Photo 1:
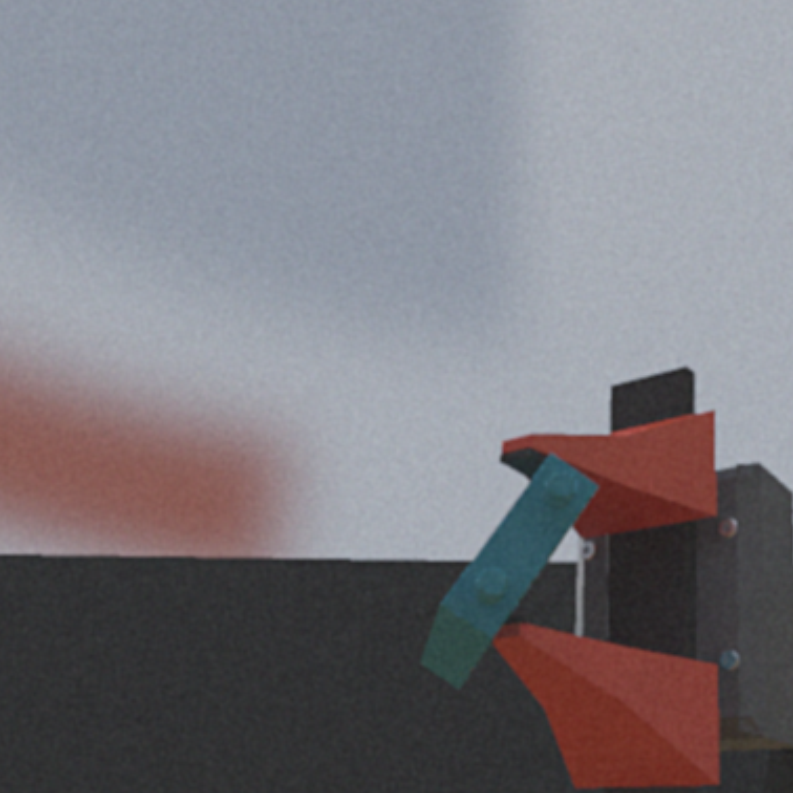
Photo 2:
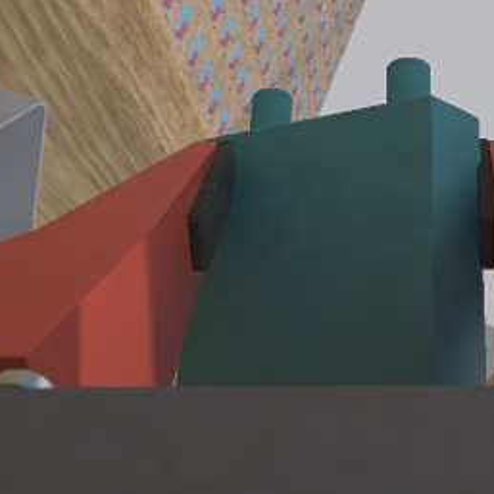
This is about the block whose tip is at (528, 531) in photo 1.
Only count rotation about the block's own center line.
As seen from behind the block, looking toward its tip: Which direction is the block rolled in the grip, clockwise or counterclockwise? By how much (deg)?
counterclockwise, 32°
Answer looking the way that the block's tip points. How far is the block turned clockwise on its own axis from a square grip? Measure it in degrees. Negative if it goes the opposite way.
-32
